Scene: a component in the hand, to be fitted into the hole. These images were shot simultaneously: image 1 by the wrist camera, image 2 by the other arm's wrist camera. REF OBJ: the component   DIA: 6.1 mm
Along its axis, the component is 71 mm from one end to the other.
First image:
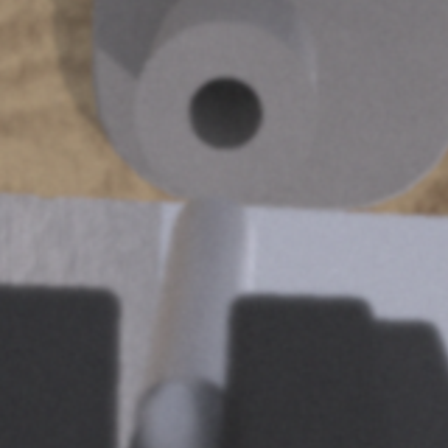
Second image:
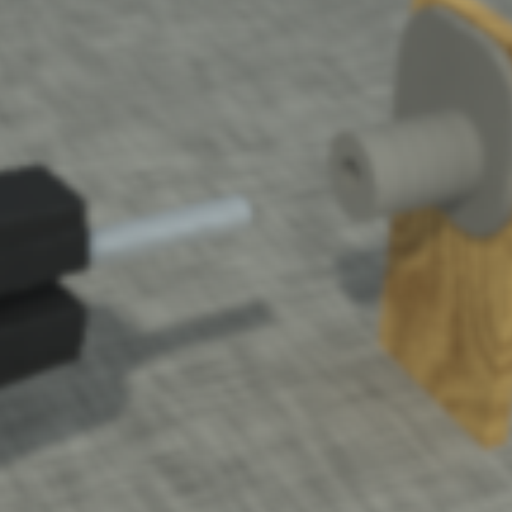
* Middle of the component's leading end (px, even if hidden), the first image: (213, 232)
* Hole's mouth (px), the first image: (225, 113)
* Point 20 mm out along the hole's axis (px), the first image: (214, 179)
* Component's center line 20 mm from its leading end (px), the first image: (198, 341)
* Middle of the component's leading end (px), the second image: (245, 211)
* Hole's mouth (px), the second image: (351, 176)
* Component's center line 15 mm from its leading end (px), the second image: (161, 232)
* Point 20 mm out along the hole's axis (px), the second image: (245, 200)
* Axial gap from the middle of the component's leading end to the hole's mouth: 22 mm
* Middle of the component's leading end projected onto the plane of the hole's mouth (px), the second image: (362, 185)
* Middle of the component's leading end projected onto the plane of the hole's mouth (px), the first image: (224, 152)
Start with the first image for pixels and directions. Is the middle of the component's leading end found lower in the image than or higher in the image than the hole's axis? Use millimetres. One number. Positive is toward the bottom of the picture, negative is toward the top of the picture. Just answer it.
3
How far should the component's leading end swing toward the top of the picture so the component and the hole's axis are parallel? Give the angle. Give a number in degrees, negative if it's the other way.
-2
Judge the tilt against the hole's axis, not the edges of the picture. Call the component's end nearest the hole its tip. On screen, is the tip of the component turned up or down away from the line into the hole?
up
